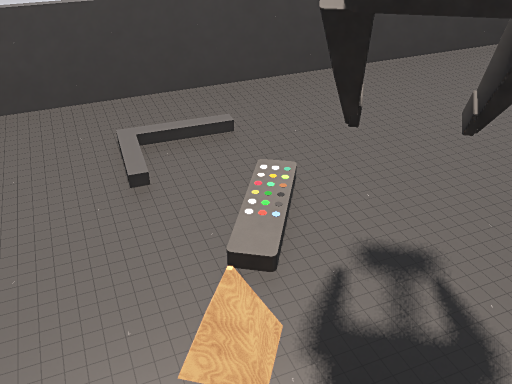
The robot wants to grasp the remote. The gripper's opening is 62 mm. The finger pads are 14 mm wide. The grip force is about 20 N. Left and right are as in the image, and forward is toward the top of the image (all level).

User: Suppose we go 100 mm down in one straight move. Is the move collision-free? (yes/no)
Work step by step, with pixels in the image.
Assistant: Path of the gripper's tip: (410, 119) to (387, 244)
Height above the table: 135 mm to 35 mm
Nothing is in the way.
Answer: yes
